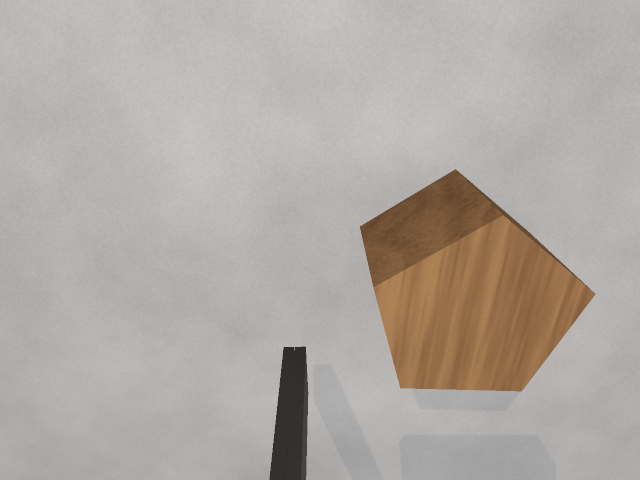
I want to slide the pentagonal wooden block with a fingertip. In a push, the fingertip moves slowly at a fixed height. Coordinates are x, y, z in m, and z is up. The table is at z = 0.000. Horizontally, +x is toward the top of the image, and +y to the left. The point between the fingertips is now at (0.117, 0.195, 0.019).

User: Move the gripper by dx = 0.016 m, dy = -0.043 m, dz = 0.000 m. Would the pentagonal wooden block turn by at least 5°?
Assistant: Yes
